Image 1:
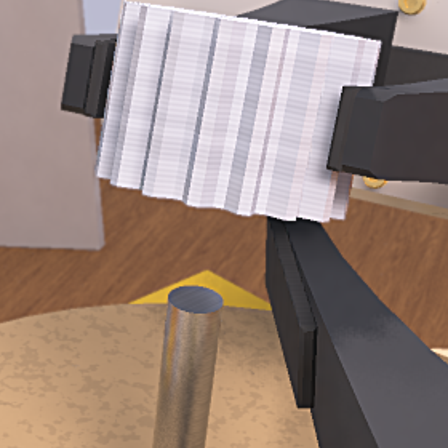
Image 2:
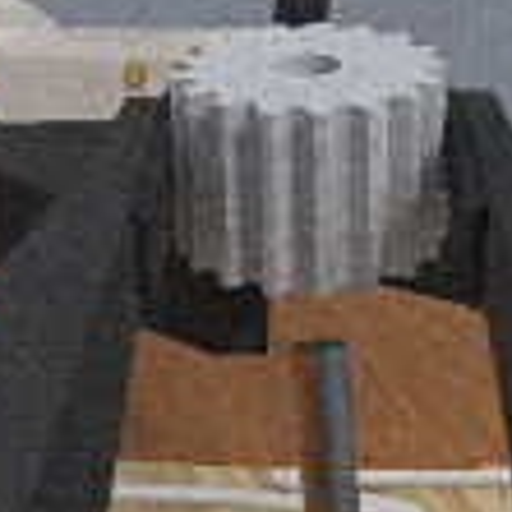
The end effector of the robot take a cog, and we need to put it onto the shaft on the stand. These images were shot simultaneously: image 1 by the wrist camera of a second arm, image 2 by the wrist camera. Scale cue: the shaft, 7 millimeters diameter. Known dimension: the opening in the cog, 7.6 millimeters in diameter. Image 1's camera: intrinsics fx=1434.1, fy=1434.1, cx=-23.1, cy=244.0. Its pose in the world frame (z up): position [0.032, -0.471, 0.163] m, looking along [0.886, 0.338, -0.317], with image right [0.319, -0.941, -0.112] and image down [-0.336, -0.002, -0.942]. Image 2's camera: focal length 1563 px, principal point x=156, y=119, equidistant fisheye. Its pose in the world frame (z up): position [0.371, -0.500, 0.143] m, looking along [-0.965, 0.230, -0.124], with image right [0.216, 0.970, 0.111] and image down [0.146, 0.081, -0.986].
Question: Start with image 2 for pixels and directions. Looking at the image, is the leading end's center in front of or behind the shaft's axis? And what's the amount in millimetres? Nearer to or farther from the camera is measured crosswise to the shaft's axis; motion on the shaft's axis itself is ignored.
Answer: In front, 3 mm
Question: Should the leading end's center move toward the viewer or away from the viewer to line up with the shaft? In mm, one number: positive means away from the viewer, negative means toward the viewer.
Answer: 3
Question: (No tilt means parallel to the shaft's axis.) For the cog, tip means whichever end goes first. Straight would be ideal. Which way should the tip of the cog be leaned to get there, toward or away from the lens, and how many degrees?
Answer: Toward the lens, 18.0°
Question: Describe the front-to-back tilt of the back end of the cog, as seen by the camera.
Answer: Leaning toward the camera
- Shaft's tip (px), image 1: x=195, y=299
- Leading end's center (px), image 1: x=218, y=192
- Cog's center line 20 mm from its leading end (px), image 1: x=248, y=31
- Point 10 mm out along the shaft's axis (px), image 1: x=203, y=229
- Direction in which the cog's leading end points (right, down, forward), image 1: [-0.15, 0.97, 0.20]
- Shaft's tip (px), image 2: x=318, y=344
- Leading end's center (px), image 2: x=310, y=236
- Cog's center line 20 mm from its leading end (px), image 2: x=308, y=75
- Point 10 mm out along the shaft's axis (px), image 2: x=311, y=263
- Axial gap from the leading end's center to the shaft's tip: 14 mm
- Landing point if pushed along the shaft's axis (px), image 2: x=320, y=350
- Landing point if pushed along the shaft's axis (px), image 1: x=207, y=287
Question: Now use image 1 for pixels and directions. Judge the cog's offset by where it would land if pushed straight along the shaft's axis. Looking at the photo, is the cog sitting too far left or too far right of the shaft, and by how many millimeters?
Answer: Too far right, 1 mm
